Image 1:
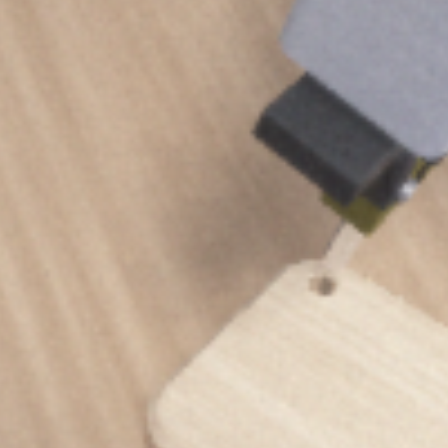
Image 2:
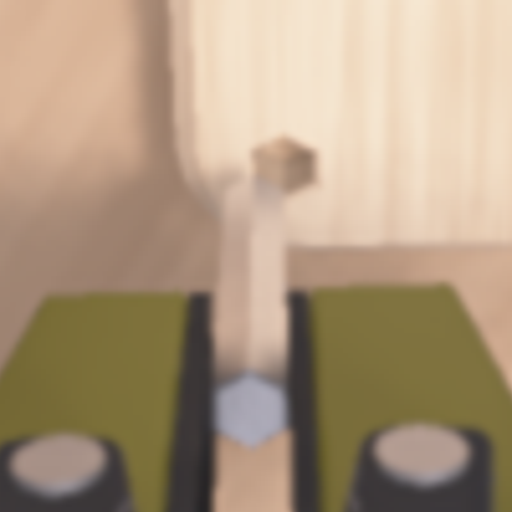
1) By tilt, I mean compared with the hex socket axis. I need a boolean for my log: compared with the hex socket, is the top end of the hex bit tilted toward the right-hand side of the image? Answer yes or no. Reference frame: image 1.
yes
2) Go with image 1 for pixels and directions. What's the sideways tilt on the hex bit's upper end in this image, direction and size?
Right, 11.9°
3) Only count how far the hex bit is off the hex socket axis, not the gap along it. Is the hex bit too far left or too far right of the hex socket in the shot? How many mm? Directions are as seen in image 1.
Right, 1 mm
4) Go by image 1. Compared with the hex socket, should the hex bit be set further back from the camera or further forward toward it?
Further forward
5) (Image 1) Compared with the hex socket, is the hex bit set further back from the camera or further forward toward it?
Further back
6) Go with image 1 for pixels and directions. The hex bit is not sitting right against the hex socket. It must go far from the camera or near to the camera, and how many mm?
Near to the camera, by 2 mm.
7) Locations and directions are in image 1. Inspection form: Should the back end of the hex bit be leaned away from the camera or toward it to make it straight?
The back end should be leaned 6.3° away from the camera.
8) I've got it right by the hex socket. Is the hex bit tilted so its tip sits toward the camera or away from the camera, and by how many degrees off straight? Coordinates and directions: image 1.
Tip away from the camera, 6.3°
